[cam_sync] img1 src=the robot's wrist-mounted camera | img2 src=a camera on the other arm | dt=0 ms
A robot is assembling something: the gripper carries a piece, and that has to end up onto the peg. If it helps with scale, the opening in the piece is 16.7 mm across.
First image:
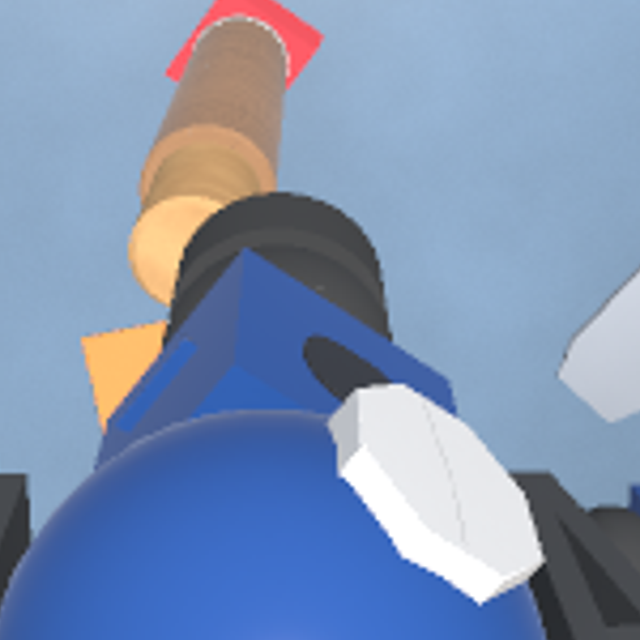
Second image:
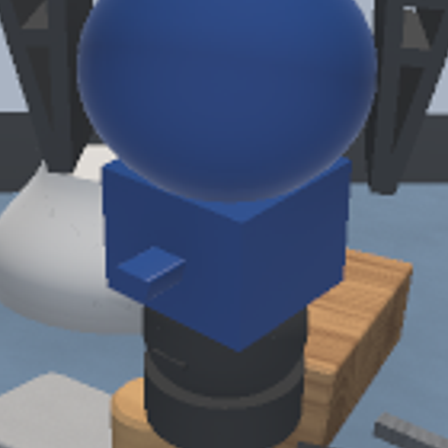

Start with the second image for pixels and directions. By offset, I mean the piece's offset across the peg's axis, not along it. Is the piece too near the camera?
Yes
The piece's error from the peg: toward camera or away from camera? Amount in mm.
Toward camera, 4.1 mm.
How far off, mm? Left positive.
-10.5 mm
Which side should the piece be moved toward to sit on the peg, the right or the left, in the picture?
left
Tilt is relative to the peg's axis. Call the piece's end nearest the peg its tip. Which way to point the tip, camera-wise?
Toward the camera.
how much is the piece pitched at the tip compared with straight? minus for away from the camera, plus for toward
-3°
